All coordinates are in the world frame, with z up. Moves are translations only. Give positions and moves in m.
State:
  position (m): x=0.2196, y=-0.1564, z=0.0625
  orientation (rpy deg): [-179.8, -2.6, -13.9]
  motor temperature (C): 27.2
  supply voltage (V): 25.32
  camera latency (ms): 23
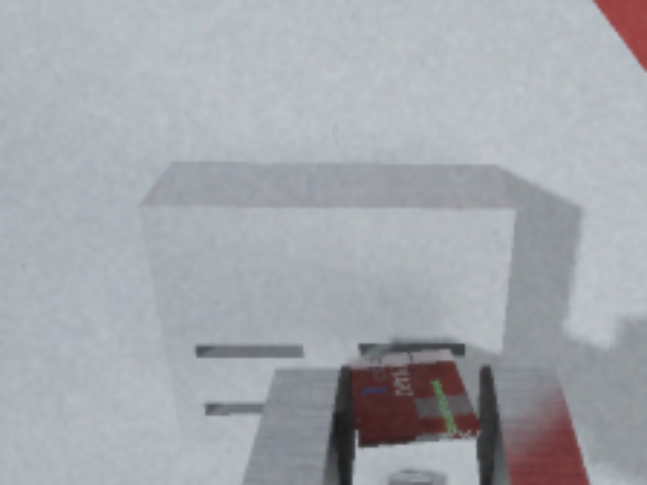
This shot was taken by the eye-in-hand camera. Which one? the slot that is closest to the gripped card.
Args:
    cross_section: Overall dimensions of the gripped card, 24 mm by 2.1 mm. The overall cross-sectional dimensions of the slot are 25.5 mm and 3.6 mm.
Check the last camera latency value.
23 ms
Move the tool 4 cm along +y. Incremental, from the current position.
x=0.0000, y=0.0400, z=0.0000
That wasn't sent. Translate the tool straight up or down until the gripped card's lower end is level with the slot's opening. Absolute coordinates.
x=0.2196, y=-0.1564, z=0.0545
